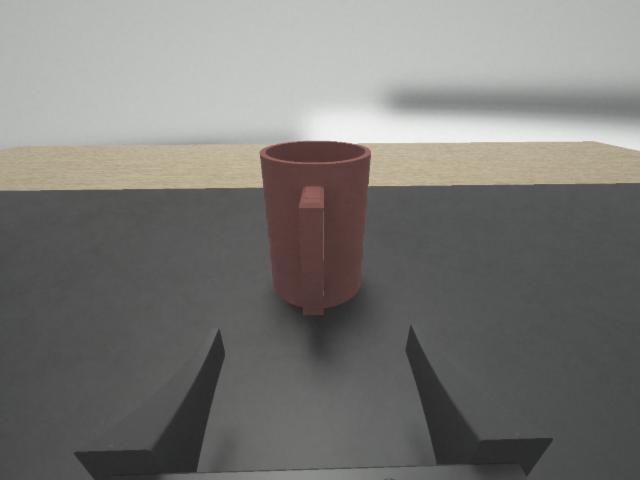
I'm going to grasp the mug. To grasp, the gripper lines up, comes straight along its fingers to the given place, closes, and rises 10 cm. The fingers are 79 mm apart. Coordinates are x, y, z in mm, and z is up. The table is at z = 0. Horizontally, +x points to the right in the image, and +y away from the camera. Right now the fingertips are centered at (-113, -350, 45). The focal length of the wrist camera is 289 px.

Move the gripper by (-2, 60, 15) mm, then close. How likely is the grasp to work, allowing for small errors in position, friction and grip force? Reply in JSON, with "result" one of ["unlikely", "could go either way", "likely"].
{"result": "likely"}

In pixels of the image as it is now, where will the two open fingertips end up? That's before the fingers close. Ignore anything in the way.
(245, 242) and (380, 239)

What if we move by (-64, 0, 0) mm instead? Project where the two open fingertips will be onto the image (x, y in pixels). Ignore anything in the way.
(71, 341) and (257, 337)

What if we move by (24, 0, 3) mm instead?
(278, 335) and (465, 331)
